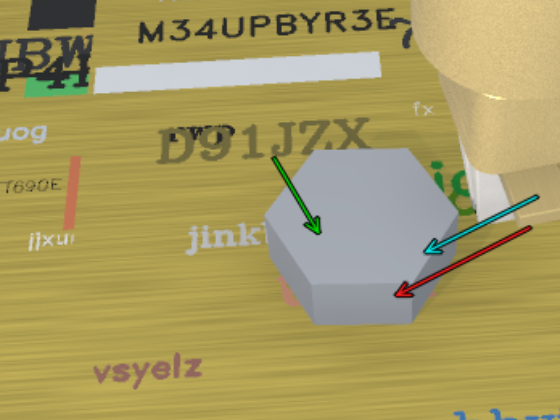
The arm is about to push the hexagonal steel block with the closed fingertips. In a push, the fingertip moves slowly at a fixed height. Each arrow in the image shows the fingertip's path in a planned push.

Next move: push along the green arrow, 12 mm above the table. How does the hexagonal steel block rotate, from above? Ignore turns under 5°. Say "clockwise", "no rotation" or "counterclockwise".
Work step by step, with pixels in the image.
The push goes from (274, 158) to (318, 232).
In the image, it goes mostly down.
The center of mass is at (362, 235).
The push's line passes left of the center of mass.
Pushing down, left of the center of mass, turns it counterclockwise.
Answer: counterclockwise
